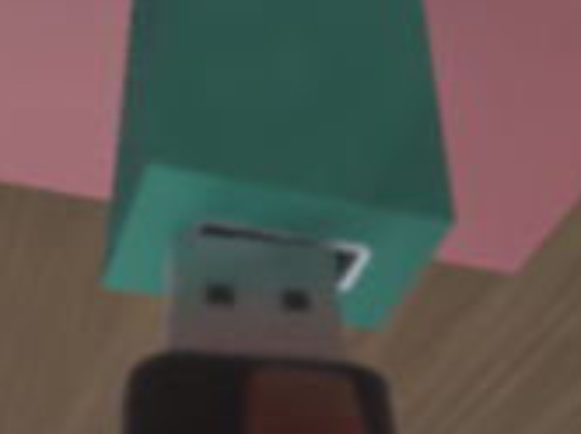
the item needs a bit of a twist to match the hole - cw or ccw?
cw
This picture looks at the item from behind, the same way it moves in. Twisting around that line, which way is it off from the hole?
Counterclockwise.
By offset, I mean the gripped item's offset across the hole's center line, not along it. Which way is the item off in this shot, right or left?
It's off to the left.
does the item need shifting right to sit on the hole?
yes
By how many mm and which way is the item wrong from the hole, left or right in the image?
1.9 mm left
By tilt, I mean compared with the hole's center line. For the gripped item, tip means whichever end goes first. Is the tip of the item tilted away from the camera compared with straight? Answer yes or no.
yes
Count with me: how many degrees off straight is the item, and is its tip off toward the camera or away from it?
7 degrees, away from the camera.
